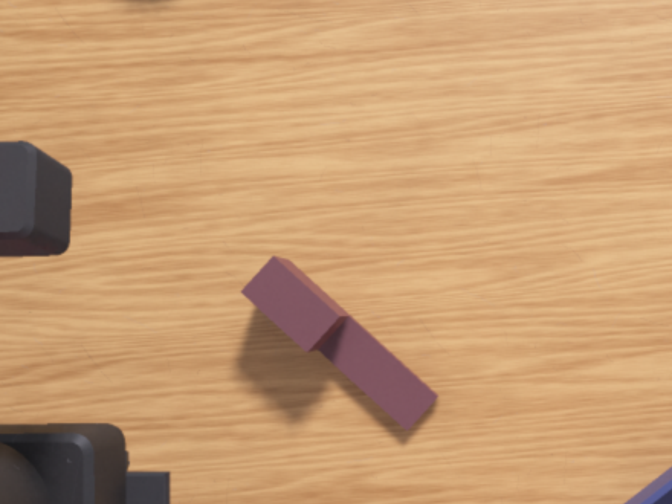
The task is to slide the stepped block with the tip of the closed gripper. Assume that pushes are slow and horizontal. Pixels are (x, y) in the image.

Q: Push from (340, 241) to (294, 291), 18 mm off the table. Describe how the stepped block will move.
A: It slides, and turns counterclockwise by about 20° (seen from above).
